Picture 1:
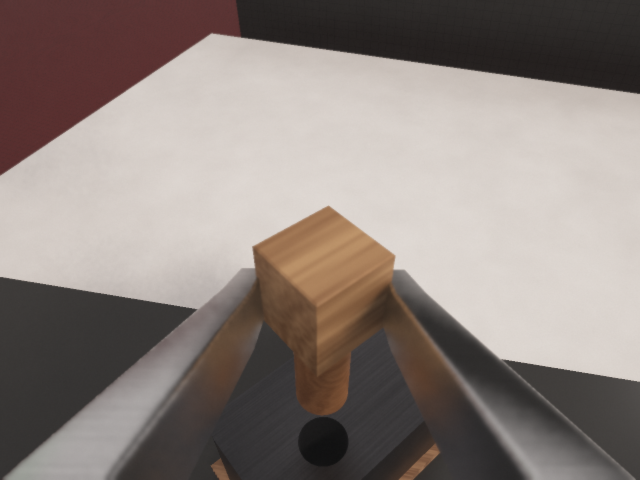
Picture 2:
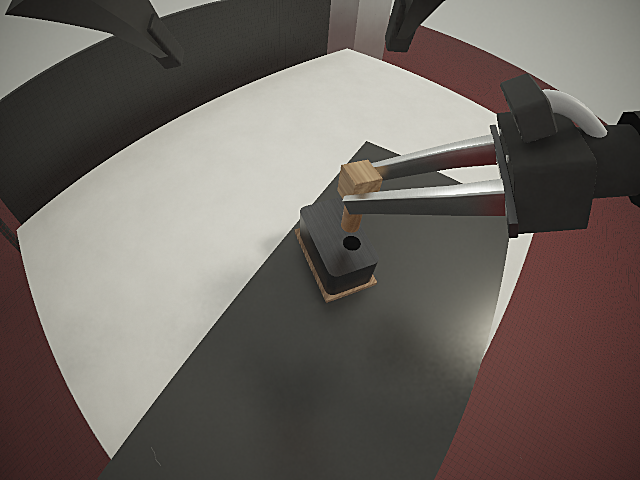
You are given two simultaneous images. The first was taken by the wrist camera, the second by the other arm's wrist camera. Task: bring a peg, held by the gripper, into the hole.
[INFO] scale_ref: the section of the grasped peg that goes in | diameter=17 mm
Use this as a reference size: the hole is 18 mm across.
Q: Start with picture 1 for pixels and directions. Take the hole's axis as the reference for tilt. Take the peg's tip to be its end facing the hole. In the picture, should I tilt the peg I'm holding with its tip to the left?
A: No
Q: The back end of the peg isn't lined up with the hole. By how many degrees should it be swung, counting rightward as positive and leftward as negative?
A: -2°
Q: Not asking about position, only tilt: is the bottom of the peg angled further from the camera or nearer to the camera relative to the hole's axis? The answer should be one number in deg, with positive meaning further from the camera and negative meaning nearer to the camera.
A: 0
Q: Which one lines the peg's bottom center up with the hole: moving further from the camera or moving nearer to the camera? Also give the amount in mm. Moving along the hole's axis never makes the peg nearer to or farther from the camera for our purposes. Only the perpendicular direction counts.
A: 5 mm nearer
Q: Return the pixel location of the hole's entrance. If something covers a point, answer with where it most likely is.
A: [323, 440]
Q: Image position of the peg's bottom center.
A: [321, 393]
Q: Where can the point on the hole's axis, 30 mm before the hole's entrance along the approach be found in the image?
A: [320, 398]
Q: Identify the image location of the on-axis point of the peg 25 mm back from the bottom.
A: [322, 350]
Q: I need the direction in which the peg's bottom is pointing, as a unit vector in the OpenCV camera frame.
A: [0.00, 0.73, 0.69]
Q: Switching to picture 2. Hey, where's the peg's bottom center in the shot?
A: [349, 226]
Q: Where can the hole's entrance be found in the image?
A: [351, 243]
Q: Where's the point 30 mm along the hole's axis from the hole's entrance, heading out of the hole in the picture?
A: [356, 224]
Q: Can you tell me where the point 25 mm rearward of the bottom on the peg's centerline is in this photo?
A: [353, 208]
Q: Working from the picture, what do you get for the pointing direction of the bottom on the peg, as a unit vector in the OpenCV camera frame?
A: [-0.07, 0.62, 0.78]
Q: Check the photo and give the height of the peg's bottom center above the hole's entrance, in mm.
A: 23
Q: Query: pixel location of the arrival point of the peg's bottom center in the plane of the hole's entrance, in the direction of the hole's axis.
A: [346, 241]
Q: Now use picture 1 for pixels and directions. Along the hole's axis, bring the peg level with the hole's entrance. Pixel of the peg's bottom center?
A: [323, 426]
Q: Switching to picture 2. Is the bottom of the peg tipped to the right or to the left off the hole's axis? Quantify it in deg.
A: 0 degrees
